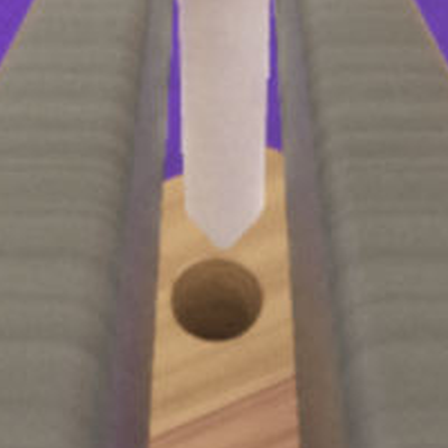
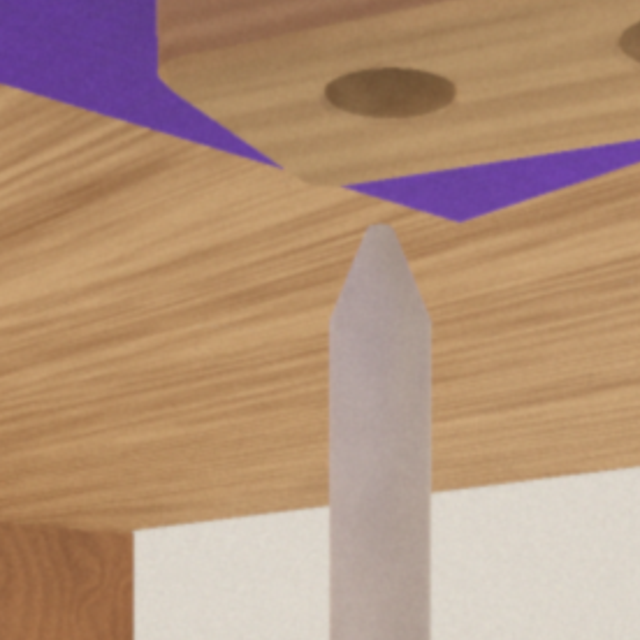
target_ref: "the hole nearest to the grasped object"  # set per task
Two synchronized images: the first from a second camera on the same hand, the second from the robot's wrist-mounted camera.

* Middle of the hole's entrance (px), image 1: [216, 296]
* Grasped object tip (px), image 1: [224, 240]
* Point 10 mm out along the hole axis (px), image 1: [216, 256]
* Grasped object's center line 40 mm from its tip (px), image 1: [224, 48]
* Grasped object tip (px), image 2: [380, 228]
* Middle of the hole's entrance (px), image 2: [390, 98]
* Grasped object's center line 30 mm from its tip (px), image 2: [380, 525]
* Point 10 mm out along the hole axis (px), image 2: [390, 199]
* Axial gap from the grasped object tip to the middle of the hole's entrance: 12.6 mm
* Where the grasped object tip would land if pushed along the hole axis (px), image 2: [380, 101]
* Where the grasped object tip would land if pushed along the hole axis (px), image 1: [223, 291]

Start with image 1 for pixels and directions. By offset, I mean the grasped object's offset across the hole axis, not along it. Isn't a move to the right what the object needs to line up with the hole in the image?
No

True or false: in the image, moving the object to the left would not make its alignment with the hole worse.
True
